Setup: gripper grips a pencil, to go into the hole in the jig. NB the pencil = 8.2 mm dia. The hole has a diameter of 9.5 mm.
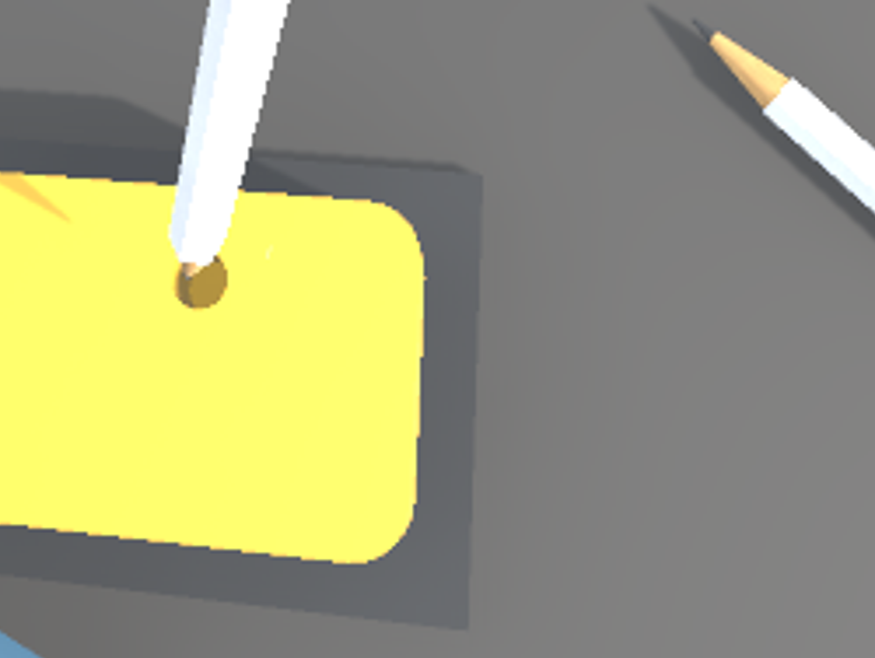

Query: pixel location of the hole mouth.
(199, 279)
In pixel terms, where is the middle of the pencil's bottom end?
(187, 276)
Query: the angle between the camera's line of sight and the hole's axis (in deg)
10°
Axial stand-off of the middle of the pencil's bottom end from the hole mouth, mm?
Unclear from nearly end-on: probably 0 to 25 mm. A side view would help.
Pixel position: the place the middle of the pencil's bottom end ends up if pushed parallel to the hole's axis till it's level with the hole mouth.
(198, 283)
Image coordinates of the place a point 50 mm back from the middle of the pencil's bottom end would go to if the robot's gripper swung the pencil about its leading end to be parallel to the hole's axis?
(130, 240)
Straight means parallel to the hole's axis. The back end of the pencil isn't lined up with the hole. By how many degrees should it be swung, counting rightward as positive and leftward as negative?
-12°
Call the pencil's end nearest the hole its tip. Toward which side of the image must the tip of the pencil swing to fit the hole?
Right
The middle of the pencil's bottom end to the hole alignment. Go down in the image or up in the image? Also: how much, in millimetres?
up, 0.8 mm
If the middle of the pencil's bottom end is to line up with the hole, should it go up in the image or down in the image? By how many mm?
up, 0.8 mm
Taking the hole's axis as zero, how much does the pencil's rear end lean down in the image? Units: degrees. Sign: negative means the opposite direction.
-11
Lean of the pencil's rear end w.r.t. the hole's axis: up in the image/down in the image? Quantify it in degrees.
up, 11°
